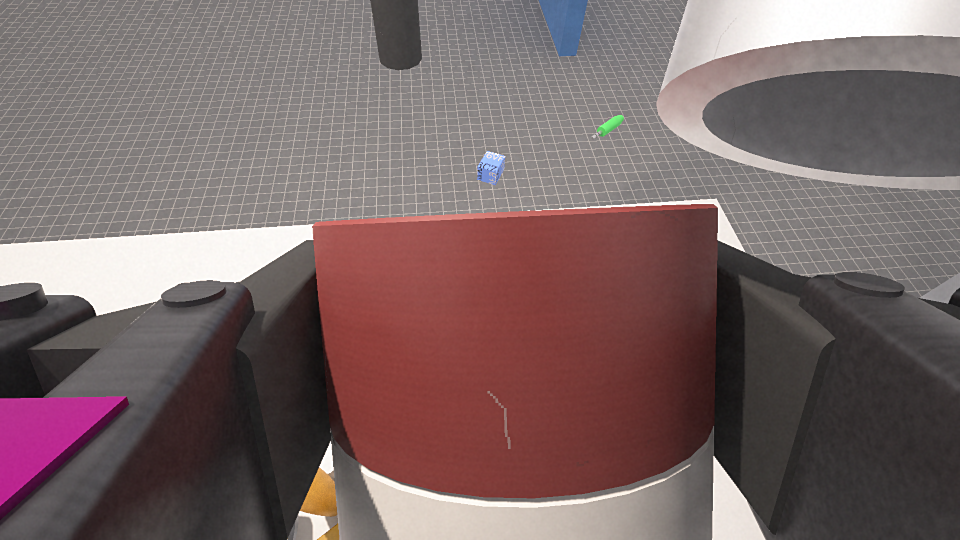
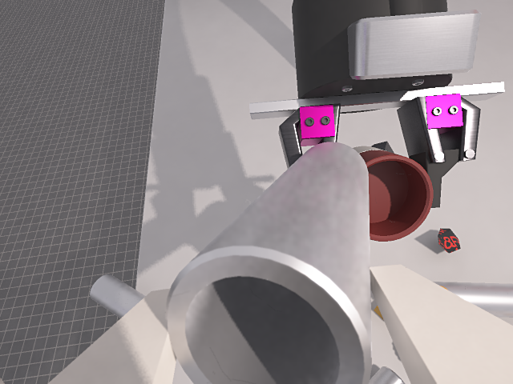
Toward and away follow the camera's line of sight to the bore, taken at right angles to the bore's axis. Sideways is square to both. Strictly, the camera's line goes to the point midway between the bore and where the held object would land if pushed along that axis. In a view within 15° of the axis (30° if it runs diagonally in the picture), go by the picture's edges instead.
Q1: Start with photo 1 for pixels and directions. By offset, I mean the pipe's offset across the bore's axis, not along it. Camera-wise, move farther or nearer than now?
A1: Farther
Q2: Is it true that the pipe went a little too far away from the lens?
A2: No
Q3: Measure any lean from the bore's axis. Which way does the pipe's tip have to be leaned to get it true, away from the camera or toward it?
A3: Away
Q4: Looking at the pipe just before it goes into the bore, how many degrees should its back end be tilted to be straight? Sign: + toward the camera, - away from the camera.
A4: +8°
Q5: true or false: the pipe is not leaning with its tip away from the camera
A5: true
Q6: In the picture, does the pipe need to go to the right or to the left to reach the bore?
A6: It needs to go to the left.
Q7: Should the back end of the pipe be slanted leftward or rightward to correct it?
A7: It should be slanted leftward.
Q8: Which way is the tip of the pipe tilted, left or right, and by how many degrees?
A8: Left, 16 degrees
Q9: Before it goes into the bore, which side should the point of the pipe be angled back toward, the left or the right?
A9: It should be angled back toward the right.
